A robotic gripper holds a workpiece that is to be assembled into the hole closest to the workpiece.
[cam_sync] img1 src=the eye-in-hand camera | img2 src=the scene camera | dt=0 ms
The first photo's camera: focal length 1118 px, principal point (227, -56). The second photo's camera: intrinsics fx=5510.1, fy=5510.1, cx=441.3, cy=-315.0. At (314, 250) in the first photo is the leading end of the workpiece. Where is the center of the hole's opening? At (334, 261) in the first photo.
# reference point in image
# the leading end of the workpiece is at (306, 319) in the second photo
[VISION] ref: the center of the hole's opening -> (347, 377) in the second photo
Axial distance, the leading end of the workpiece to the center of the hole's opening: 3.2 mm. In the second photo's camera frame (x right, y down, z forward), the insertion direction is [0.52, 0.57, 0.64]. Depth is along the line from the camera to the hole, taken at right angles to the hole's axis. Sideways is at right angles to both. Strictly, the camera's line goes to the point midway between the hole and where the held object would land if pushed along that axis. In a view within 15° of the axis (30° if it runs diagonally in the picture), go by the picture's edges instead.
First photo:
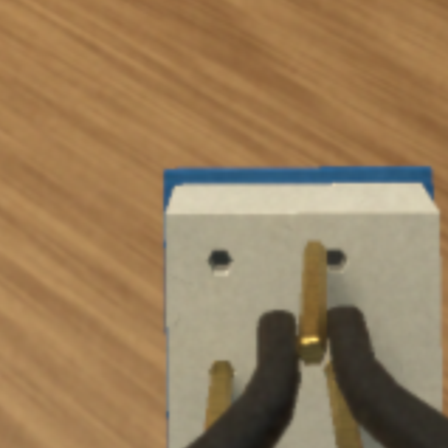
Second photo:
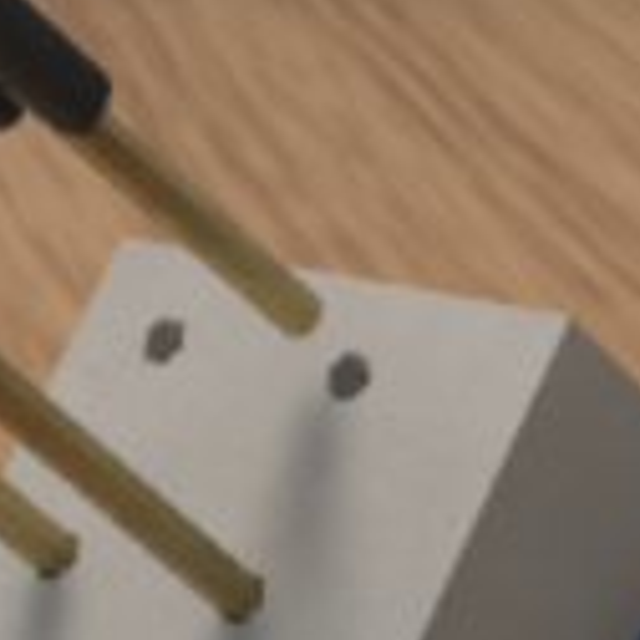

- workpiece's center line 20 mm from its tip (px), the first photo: (313, 287)
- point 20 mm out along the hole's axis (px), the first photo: (343, 298)
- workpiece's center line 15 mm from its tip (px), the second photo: (191, 218)
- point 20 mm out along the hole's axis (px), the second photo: (204, 244)
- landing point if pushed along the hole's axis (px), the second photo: (328, 339)
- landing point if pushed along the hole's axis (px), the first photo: (314, 245)

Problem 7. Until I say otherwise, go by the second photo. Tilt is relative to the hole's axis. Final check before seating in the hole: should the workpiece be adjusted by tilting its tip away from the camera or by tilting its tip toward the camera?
It should be adjusted by tilting its tip 3° away from the camera.

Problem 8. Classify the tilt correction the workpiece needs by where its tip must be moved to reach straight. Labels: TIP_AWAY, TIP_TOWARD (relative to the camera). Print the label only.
TIP_AWAY

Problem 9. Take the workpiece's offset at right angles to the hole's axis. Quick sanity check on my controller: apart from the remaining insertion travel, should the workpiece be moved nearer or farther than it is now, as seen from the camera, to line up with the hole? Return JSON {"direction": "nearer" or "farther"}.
{"direction": "nearer"}

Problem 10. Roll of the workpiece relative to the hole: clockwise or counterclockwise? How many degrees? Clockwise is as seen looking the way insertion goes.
Unclear from this view: probably between 12 deg clockwise and 18 deg counterclockwise. A closer look or another angle would help.
